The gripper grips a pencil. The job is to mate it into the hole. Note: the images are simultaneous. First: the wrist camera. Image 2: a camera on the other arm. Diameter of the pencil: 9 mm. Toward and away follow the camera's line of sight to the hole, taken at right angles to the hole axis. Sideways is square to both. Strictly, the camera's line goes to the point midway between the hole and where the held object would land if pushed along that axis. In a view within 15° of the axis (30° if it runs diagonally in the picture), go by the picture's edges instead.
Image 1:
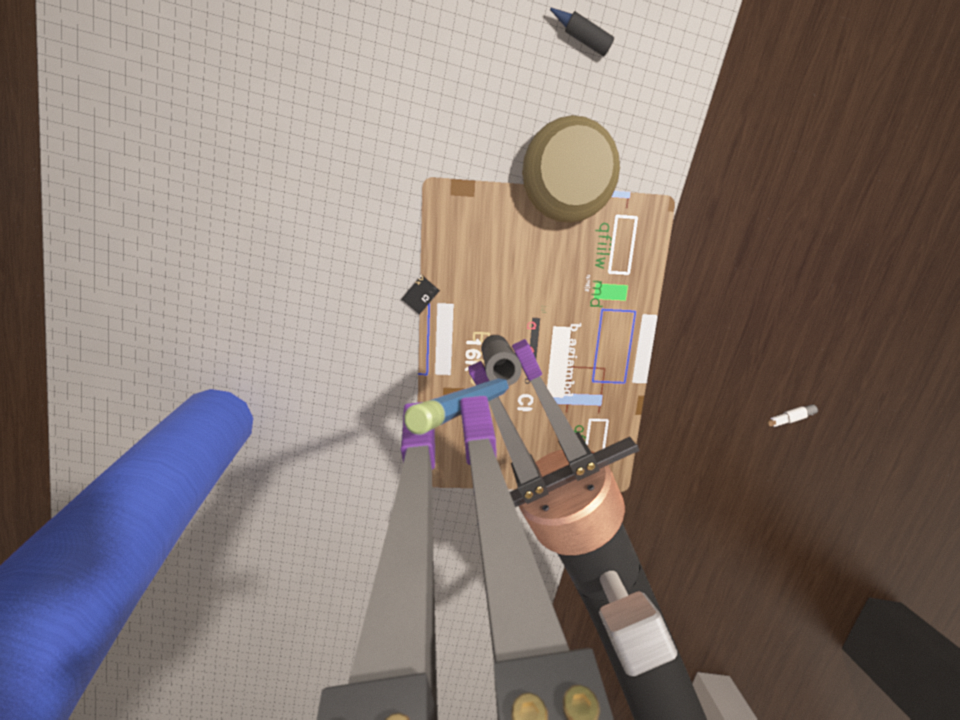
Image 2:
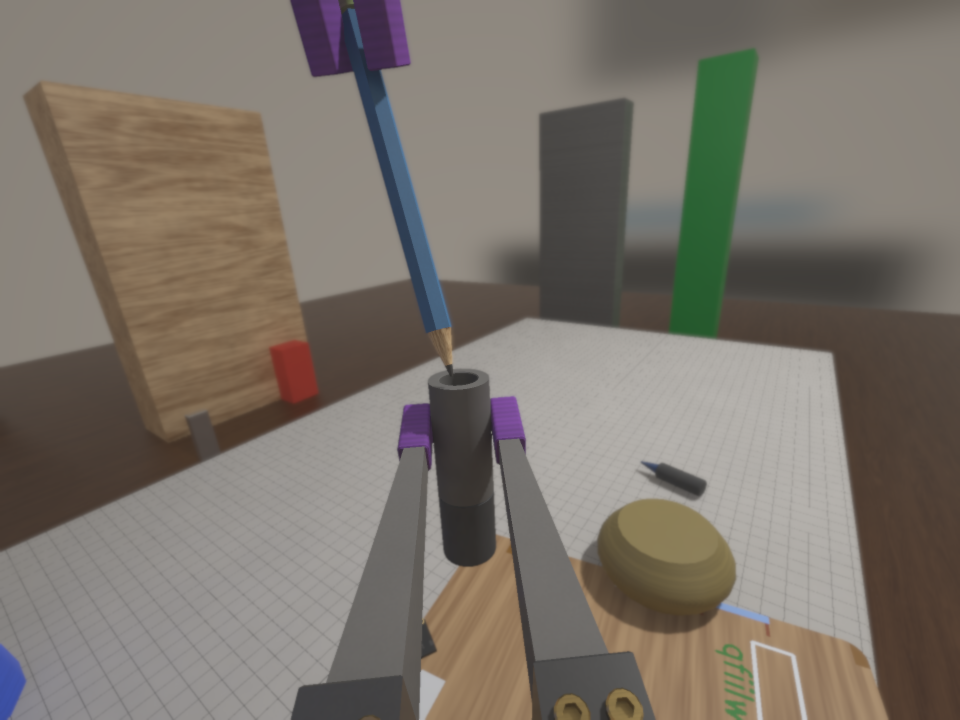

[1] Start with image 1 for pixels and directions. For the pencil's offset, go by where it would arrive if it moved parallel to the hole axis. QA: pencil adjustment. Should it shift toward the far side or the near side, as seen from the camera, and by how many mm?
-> Near side, 8 mm
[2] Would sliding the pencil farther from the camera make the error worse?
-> Yes
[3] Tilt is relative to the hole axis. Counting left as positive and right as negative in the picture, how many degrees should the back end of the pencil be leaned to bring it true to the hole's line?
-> -13°
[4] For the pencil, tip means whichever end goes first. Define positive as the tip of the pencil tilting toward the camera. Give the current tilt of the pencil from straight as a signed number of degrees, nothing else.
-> -16
